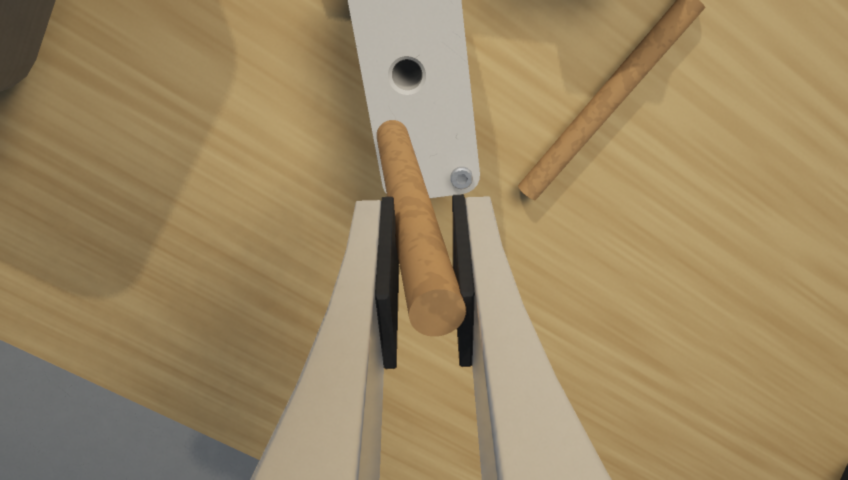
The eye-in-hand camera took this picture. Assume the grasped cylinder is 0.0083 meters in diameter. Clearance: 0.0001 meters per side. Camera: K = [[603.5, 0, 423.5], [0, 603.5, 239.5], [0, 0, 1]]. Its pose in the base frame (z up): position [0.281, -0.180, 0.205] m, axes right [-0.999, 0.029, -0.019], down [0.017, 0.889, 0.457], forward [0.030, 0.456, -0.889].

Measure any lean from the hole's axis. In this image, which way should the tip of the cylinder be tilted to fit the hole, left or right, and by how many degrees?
Right, 8 degrees
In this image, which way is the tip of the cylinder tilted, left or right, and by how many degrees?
Left, 8 degrees
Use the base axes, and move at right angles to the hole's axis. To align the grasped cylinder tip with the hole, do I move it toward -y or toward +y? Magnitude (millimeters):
-y, 12 mm
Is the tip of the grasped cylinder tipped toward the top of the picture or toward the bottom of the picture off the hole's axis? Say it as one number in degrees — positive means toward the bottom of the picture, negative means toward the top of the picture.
-1
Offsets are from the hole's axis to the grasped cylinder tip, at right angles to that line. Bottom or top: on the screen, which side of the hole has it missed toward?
bottom
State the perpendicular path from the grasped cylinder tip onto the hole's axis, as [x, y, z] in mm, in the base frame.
[-3.6, -11.5, 0.0]
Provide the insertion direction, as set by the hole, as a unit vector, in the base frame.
[0.00, 0.00, -1.00]
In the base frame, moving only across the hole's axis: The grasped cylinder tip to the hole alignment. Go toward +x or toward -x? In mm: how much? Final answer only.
-x, 4 mm
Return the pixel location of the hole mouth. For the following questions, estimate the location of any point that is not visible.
[407, 75]
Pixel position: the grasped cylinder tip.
[392, 135]
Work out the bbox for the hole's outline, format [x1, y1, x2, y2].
[391, 59, 422, 91]
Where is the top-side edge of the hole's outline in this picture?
[406, 59]
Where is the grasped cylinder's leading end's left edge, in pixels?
[376, 136]
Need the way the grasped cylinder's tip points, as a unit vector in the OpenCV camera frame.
[-0.13, -0.47, 0.87]
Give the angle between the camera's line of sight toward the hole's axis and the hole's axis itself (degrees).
12°
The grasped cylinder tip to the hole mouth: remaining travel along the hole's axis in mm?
Unclear from nearly end-on: roughly 7 to 25 mm. A side view would settle it.
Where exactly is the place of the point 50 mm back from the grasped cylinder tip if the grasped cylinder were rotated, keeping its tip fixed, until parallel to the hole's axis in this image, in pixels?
[374, 217]
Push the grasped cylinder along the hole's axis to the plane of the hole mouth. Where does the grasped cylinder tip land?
[396, 117]
